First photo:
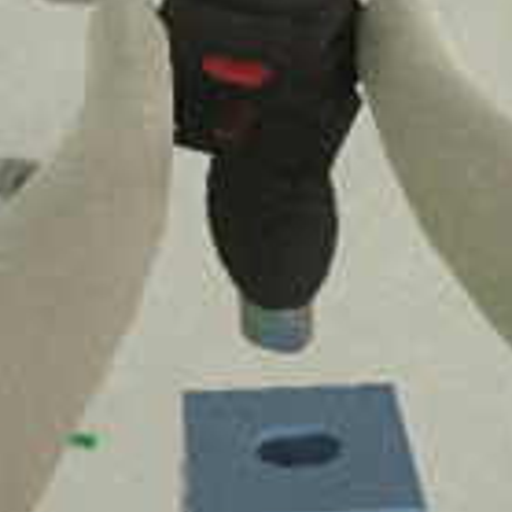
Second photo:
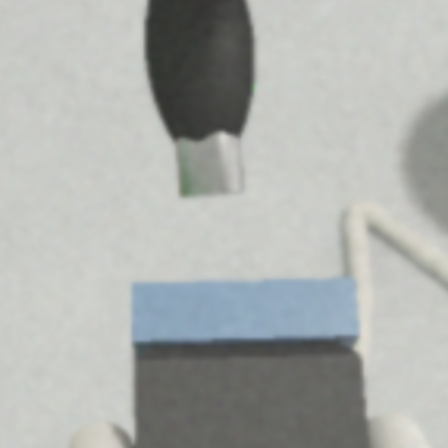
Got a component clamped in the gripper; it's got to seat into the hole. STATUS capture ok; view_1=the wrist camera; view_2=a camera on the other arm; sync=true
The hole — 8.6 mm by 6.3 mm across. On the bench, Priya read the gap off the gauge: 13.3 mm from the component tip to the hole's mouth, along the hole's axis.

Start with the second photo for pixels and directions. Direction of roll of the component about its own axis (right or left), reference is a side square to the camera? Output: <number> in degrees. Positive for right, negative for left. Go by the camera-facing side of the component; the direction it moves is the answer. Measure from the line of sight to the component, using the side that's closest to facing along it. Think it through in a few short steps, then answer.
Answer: Across its leading end, its midline runs from (181, 198) to (243, 191)
Square to the camera, that would run from (178, 198) to (245, 192)
So it's rolled about 22° left
Answer: -22
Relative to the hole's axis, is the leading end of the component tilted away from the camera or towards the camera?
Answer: Away
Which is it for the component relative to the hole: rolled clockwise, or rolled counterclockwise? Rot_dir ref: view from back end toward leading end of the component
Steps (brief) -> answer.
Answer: Across its leading end, its midline runs from (181, 198) to (243, 191)
Matched to the hole, that would run from (178, 197) to (245, 192)
So it's rolled about 26° clockwise
Answer: Clockwise
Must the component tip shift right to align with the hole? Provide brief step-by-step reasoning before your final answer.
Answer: Leading end at (212, 195), hole at (237, 310)
Gap along the axis ≈ 13.3 mm
Pushed straight in, it lands at (217, 310)
Its miss has a component of 20.2 px left
Scale that way ≈ 9.3 px/mm
Offset = 20.2 / 9.3 = 2.2 mm
Answer: Yes
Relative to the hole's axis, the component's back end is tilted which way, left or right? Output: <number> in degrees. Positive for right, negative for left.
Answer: -2
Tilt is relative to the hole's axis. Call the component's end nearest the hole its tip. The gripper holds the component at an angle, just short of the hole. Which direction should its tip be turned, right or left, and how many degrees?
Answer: Left, 2 degrees
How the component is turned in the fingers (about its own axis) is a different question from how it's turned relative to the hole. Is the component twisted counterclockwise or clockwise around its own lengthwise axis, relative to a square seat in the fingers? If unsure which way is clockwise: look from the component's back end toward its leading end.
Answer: Clockwise
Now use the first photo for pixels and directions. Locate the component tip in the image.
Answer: (276, 330)
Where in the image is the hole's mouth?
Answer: (297, 446)
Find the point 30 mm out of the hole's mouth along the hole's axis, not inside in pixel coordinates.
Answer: (300, 175)
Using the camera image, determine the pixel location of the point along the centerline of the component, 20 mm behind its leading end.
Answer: (270, 183)
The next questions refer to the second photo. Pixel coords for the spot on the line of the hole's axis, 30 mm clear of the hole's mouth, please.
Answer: (225, 60)
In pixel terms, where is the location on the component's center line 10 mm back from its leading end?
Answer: (204, 105)
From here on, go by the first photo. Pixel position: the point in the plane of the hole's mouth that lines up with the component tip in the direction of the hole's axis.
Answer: (276, 448)
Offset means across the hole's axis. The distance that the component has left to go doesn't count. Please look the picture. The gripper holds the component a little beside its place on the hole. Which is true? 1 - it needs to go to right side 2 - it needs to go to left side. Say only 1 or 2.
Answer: 1
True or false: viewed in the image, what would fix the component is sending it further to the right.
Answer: True
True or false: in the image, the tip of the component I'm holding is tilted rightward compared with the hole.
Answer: True
